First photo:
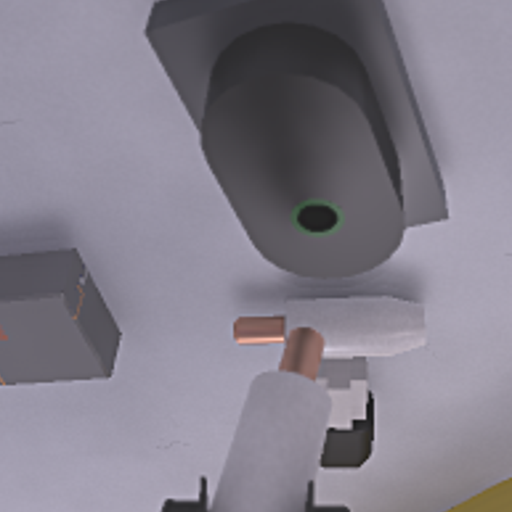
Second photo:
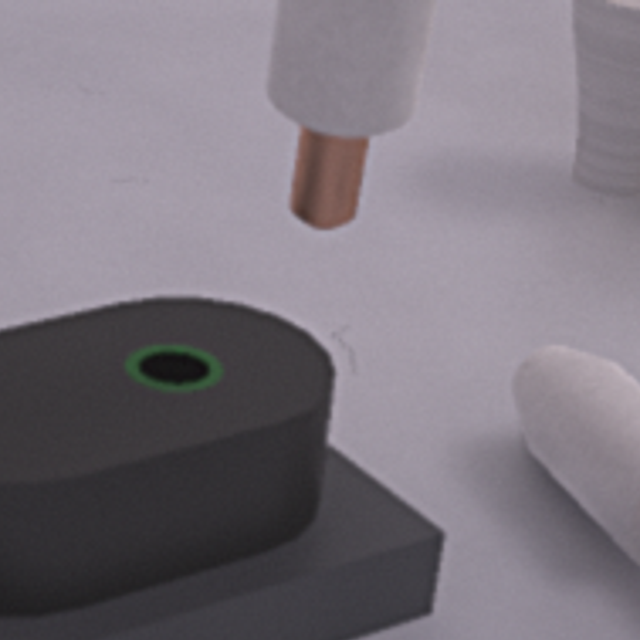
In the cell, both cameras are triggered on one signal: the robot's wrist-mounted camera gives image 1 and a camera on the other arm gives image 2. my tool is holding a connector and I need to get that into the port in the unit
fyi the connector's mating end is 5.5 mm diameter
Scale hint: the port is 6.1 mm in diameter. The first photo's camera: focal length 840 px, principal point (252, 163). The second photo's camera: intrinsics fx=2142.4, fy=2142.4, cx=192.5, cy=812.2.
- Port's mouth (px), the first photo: (317, 218)
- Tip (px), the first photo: (307, 335)
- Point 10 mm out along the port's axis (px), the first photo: (316, 268)
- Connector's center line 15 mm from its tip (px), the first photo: (283, 422)
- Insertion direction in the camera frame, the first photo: [0.08, -0.66, 0.74]
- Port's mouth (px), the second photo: (174, 368)
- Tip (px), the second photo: (321, 216)
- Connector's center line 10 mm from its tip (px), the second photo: (339, 105)
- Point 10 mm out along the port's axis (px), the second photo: (181, 255)
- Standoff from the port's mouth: 13.4 mm
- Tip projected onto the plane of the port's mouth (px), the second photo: (304, 366)
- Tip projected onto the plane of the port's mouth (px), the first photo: (310, 266)

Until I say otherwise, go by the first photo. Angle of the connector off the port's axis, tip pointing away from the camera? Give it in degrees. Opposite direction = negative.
1

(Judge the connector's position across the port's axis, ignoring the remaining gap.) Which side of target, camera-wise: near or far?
Far.

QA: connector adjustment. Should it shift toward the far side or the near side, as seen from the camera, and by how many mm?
Near side, 11.1 mm

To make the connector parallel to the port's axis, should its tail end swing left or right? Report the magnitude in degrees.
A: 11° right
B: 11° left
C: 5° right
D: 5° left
A

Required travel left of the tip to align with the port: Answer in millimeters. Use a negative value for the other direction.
-0.9

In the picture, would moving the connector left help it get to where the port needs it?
No
